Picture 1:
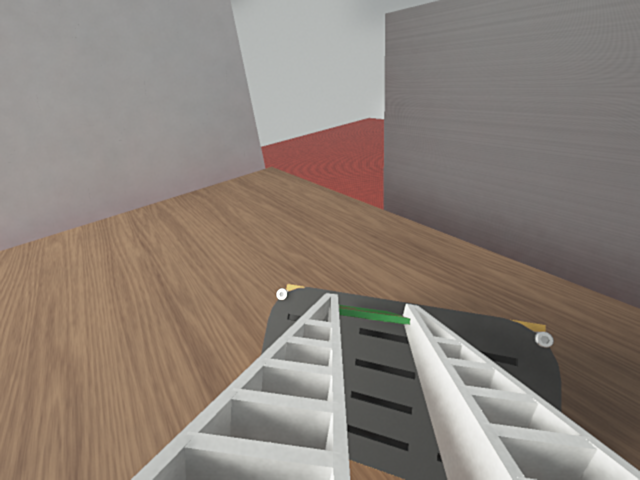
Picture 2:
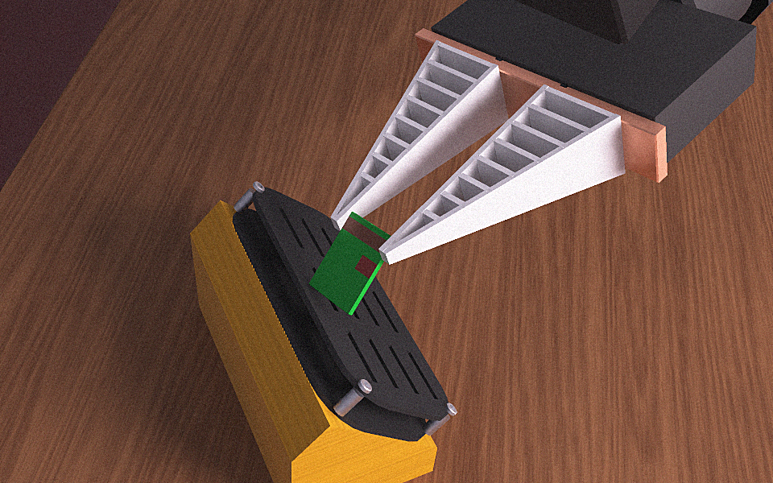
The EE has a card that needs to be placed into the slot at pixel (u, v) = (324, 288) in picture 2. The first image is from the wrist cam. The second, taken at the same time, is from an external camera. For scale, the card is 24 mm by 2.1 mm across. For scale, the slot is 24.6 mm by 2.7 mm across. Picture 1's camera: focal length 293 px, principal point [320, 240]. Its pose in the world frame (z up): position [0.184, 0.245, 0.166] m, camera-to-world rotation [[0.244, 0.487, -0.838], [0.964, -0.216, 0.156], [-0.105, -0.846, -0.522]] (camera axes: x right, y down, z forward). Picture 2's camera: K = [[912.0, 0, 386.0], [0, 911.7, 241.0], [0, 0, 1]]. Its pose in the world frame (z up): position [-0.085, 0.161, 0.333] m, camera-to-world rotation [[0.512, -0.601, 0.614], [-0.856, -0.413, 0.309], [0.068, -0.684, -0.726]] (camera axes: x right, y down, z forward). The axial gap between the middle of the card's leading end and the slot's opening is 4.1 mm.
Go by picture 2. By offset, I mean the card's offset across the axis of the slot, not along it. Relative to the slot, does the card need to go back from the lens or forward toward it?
Back from the lens, 15.0 mm.
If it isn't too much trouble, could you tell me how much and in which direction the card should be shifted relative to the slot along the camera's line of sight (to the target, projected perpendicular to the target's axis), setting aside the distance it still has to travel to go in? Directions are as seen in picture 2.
15.0 mm away from the camera
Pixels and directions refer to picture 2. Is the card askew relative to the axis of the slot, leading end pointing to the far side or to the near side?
Near side
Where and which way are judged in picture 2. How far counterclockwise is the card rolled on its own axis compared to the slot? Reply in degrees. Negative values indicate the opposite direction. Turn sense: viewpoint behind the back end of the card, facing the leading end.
2
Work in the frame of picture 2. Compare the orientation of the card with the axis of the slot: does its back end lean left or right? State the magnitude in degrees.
Left, 14°
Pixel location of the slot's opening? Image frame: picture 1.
[388, 336]
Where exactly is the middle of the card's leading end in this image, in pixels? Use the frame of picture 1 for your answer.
[358, 309]
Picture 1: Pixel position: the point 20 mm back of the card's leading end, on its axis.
[367, 313]
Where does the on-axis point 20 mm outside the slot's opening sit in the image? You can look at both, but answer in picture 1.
[382, 340]
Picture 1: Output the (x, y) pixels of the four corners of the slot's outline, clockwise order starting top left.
[359, 327], [419, 339], [418, 346], [358, 334]
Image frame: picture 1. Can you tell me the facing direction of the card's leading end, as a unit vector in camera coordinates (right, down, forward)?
[-0.02, 0.17, 0.99]
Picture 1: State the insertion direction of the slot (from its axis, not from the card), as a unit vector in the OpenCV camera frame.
[0.31, 0.24, 0.92]
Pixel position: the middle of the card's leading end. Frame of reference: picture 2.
[329, 299]
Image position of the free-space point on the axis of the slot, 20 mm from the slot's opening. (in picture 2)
[358, 253]
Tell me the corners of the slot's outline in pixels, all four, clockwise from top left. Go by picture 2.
[309, 264], [314, 266], [339, 311], [334, 310]
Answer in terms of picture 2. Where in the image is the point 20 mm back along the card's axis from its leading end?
[357, 253]
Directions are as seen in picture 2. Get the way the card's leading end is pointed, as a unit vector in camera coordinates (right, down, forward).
[-0.51, 0.86, 0.05]
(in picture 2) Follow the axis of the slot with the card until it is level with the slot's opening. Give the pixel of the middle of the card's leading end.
[322, 307]
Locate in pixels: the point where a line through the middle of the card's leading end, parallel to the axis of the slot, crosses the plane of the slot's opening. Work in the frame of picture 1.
[360, 310]
